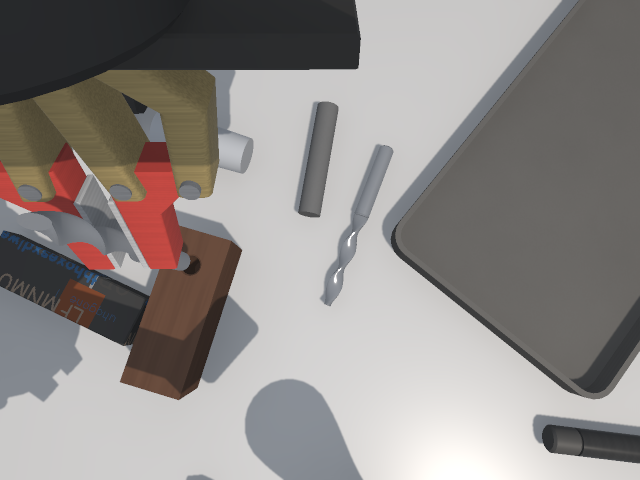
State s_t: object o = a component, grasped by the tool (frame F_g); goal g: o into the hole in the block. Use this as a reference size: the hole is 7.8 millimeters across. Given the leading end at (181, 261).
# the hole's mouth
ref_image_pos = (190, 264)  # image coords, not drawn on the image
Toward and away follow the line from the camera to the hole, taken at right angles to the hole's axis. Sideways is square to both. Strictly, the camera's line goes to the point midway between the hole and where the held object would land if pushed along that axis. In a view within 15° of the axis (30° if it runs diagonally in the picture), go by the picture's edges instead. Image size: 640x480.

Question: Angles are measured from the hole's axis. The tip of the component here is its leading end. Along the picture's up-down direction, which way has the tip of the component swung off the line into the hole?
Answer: Upward
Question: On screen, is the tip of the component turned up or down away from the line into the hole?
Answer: up
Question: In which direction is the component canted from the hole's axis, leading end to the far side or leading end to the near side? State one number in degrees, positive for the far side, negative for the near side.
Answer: -1
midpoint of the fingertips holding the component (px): (137, 254)
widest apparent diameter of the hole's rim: 20 px
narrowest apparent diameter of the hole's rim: 19 px
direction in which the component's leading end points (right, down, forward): [0.01, 0.12, 0.99]
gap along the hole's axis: 12 mm
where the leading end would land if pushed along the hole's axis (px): (190, 264)
